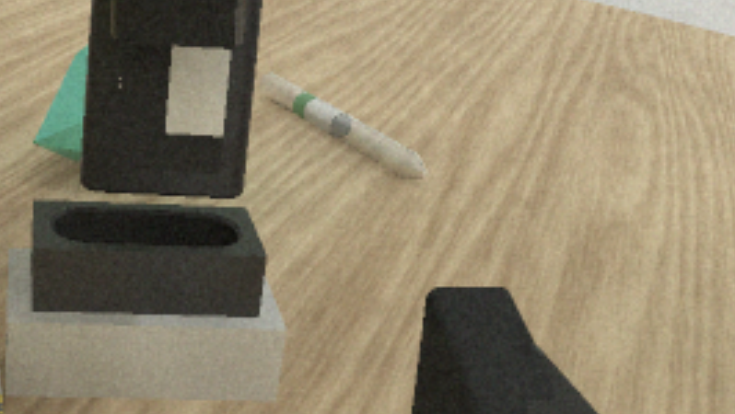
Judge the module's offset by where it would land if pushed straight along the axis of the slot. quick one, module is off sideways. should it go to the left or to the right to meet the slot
to the left
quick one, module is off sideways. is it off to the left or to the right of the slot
to the right
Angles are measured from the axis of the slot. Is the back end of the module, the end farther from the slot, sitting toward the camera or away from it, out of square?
Away from it
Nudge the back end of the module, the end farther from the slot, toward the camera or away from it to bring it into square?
Toward the camera
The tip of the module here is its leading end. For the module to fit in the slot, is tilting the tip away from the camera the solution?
Yes
